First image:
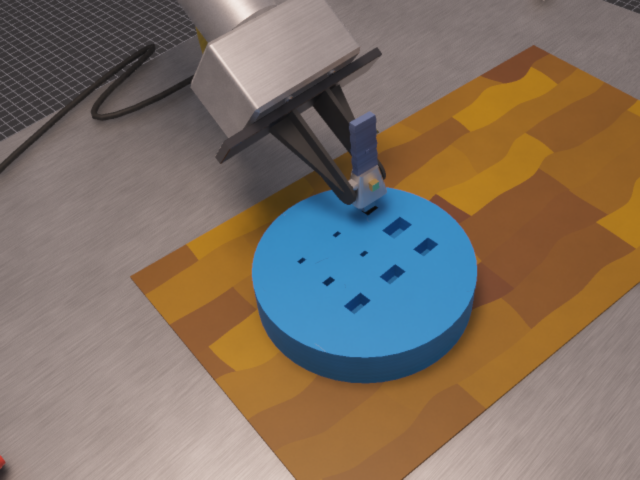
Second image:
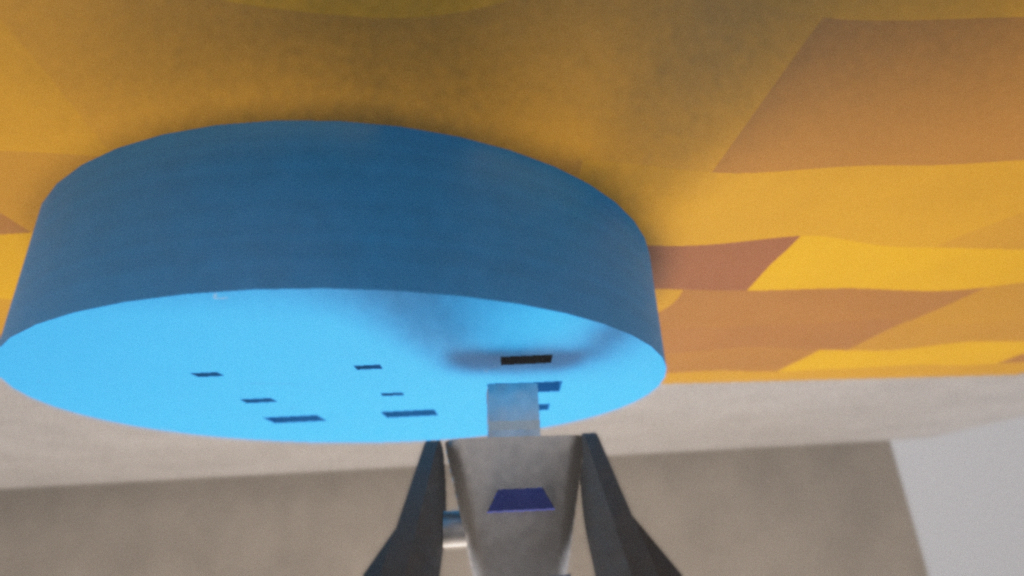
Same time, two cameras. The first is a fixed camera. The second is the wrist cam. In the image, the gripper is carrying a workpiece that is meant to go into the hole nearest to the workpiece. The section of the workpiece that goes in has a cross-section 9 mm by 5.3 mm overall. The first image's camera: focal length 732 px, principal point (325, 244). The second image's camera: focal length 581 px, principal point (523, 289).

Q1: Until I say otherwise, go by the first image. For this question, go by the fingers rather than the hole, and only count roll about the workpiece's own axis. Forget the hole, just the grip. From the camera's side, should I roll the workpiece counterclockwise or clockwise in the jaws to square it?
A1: counterclockwise

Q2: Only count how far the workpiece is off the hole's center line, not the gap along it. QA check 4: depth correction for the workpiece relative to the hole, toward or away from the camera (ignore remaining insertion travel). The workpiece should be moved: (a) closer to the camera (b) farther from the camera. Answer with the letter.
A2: b

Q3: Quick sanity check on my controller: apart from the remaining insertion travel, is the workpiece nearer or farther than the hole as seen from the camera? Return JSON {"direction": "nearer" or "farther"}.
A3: {"direction": "nearer"}

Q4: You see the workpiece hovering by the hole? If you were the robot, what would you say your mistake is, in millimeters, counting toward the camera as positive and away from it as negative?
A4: +3 mm

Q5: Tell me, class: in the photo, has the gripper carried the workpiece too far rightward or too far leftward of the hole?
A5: It has carried it too far leftward.

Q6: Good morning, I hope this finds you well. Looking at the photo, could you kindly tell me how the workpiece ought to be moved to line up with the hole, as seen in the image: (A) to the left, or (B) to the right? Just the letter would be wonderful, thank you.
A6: B

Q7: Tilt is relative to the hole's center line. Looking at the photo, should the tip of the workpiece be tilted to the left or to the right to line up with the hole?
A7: To the left.

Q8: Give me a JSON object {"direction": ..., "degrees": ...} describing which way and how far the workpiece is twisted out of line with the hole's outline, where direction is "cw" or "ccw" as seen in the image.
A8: {"direction": "cw", "degrees": 5}

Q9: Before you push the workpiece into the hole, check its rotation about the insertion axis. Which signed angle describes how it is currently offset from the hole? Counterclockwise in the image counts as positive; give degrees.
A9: -5°
